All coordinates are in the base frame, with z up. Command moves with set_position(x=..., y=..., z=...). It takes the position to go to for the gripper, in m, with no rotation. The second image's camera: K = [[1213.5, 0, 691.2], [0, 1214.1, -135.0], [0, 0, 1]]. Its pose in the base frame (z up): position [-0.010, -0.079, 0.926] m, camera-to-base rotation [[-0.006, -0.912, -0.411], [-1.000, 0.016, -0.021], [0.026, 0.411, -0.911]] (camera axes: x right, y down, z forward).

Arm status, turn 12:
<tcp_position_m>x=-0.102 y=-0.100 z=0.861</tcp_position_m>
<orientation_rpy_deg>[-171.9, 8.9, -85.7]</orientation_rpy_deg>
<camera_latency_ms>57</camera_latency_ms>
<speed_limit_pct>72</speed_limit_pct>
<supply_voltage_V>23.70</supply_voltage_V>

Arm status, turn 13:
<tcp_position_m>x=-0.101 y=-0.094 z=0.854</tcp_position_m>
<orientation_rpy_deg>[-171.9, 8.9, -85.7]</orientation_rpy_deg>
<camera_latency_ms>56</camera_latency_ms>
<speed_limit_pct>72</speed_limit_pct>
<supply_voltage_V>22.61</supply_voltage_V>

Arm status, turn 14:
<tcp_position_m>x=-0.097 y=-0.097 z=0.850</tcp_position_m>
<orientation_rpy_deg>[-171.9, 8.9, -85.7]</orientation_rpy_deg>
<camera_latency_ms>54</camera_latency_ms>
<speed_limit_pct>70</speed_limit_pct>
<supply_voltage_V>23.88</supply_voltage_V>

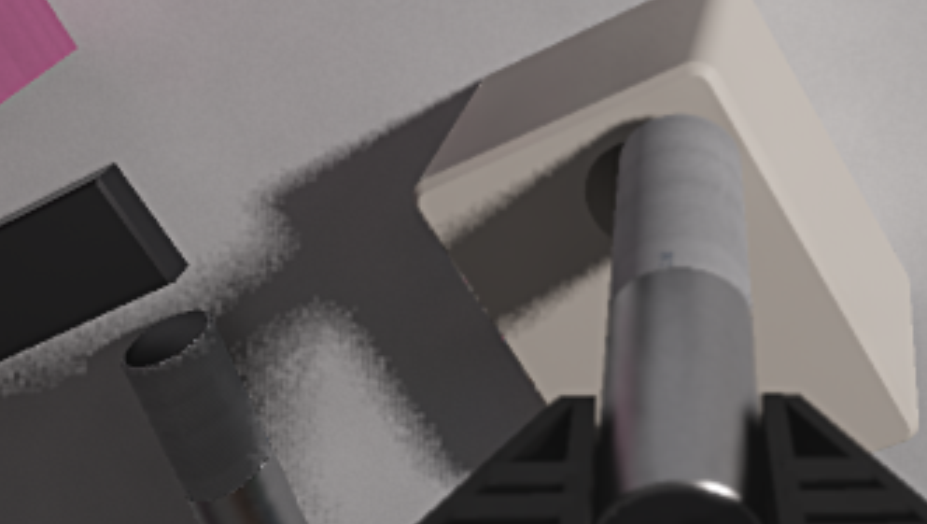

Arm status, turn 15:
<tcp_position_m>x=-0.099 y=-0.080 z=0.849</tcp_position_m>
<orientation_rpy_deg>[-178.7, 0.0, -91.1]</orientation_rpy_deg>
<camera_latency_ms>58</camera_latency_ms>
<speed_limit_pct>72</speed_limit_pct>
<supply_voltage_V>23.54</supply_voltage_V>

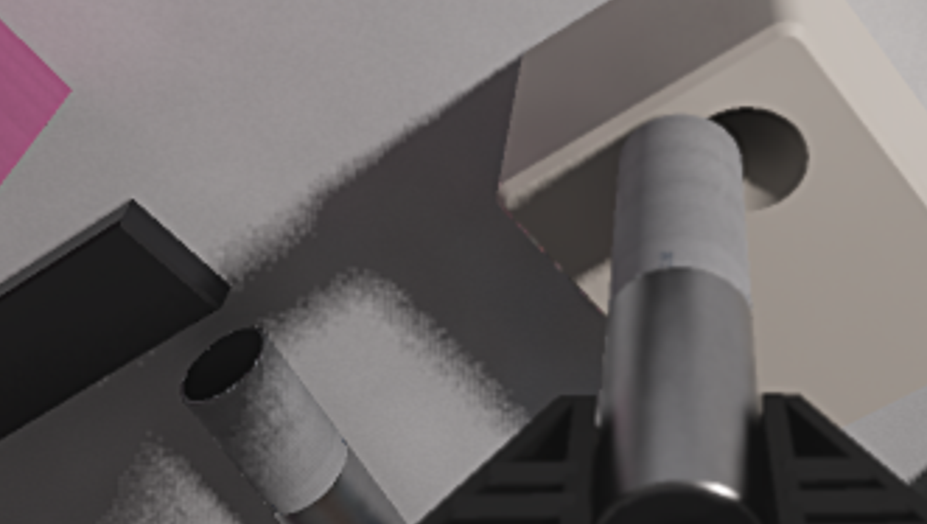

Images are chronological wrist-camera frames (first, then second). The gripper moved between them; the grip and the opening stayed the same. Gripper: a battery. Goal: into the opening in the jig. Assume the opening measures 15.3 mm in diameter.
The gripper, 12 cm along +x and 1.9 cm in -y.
set_position(x=0.021, y=-0.099, z=0.849)
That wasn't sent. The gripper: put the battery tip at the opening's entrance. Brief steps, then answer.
Now at x=-0.099 y=-0.080 z=0.849
Move by x=0.000 y=-0.008 z=0.000
x: -0.099 + 0.000 = -0.099
y: -0.080 - 0.008 = -0.088
z: 0.849 + 0.000 = 0.849
Final answer: set_position(x=-0.099, y=-0.088, z=0.849)
